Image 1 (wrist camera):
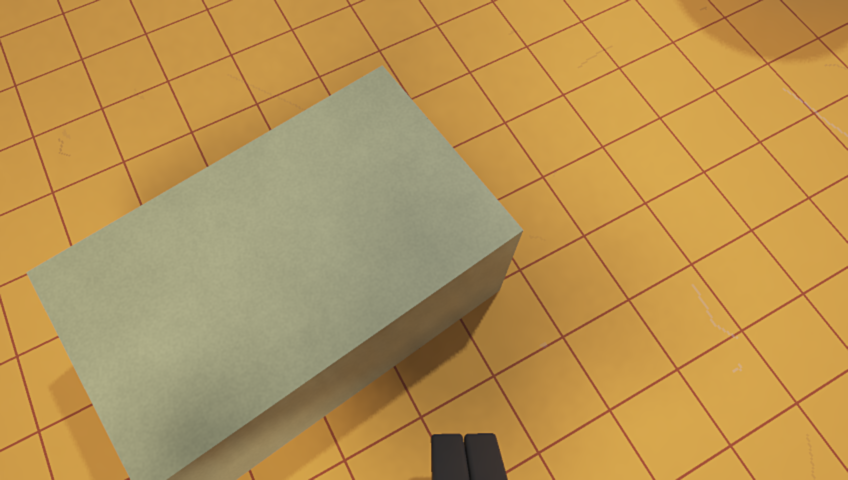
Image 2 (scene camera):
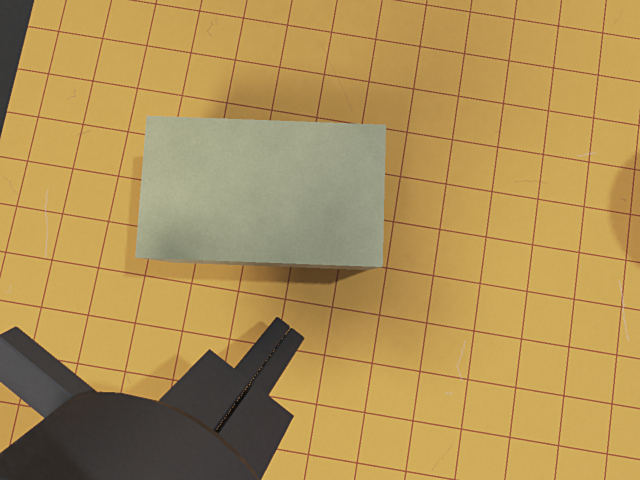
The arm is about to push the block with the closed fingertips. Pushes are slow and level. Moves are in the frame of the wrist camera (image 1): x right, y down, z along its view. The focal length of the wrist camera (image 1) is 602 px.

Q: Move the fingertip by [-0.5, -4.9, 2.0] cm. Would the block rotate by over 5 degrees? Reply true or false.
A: true

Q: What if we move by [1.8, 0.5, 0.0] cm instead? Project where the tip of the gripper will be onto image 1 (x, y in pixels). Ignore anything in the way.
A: [535, 467]
